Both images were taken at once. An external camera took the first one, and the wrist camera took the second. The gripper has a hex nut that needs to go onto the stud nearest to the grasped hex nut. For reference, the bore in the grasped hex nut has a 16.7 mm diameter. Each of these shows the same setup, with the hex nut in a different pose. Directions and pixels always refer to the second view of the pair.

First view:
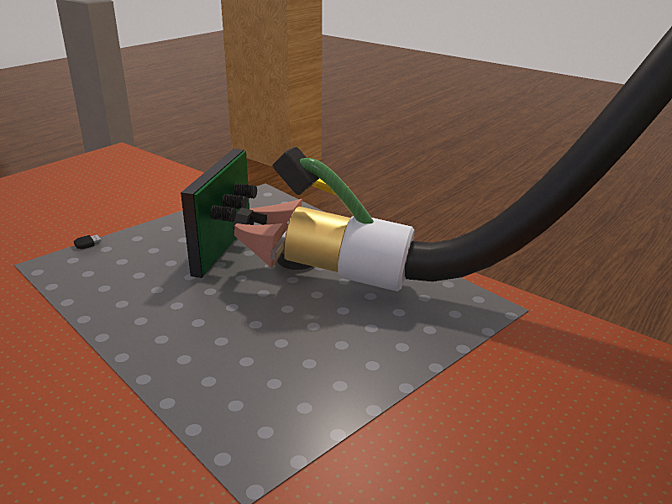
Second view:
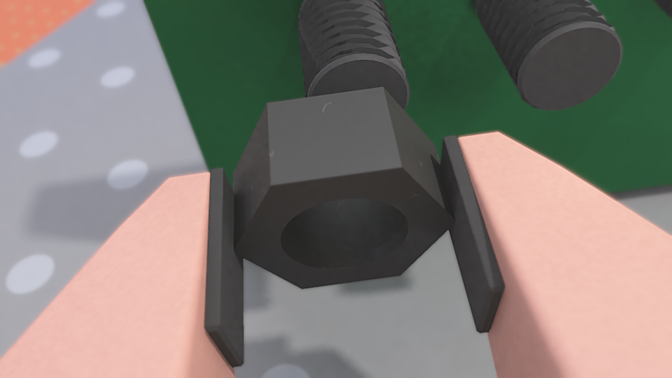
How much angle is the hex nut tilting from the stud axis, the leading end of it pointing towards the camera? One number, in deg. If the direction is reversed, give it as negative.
5.7
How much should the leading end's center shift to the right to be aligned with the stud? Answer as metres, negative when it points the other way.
0.005
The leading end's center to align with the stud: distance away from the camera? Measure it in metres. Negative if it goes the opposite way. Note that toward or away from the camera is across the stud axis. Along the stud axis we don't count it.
-0.004
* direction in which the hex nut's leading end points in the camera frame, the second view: [-0.11, -0.79, 0.61]

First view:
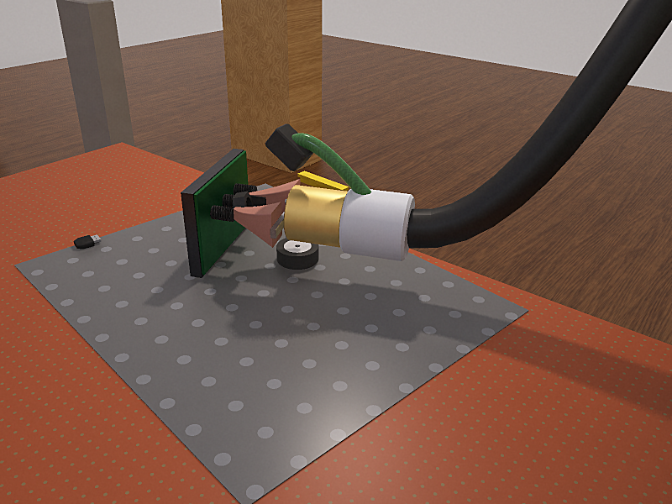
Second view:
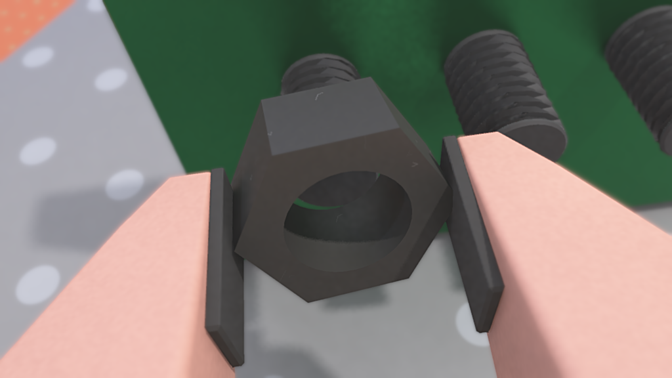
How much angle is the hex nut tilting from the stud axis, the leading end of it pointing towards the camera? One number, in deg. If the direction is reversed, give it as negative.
-14.0
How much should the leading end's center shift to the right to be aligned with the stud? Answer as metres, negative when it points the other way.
0.000
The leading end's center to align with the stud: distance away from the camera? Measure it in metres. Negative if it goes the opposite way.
0.011
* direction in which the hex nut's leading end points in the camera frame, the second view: [-0.20, -0.60, 0.78]
